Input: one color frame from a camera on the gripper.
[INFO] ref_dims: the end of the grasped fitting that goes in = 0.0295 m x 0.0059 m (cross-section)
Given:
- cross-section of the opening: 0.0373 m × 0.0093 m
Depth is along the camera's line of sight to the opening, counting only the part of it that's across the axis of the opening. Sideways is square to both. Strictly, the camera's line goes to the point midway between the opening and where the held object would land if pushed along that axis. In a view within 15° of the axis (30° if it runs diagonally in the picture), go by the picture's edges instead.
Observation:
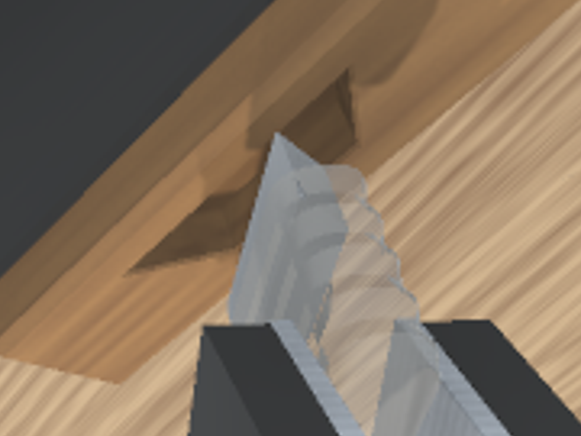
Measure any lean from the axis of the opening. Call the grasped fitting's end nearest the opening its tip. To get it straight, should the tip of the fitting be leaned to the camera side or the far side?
Lean it 4.6° to the camera side.
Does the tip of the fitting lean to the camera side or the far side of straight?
It leans to the far side, by 4.6°.
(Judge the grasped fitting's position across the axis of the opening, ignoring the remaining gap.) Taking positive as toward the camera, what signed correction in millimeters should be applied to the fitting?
+2.6 mm
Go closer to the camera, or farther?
Closer.
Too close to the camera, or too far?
Too far.
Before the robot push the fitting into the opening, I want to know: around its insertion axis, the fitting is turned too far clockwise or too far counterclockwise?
Too far counterclockwise
